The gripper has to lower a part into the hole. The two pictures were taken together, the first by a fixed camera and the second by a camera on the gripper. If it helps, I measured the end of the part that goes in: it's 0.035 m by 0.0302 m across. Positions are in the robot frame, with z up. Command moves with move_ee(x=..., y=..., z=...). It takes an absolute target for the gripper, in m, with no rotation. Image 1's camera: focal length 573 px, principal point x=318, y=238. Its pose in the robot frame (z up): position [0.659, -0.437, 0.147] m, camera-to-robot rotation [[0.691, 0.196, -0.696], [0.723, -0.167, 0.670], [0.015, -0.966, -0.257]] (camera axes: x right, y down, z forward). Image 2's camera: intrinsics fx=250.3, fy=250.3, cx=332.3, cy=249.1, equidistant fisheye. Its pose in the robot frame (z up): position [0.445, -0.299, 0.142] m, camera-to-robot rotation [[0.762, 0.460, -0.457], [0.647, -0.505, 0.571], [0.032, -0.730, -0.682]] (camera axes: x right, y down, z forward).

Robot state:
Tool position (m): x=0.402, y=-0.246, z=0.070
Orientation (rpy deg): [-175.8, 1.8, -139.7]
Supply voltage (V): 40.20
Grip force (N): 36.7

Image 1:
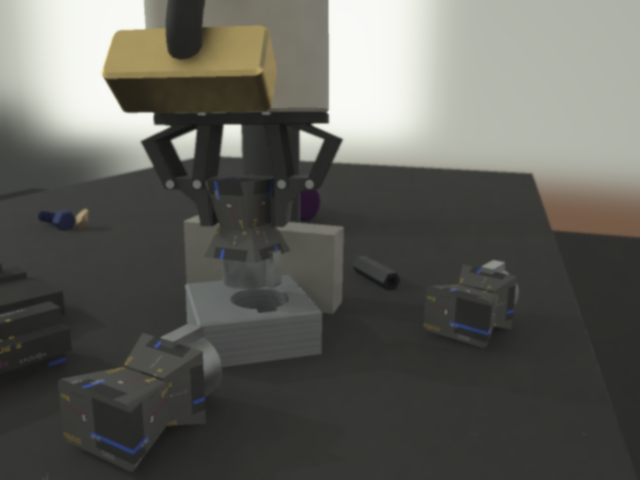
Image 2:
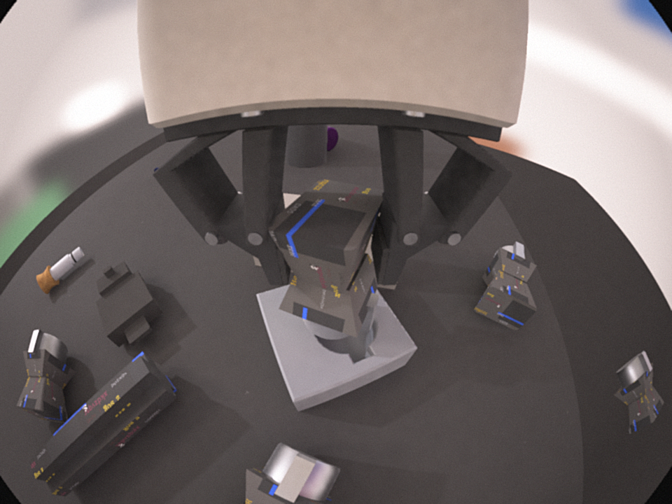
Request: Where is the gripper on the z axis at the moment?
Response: 0.070 m

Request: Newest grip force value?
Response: 36.7 N

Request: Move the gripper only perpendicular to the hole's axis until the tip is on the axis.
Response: move_ee(x=0.407, y=-0.242, z=0.070)
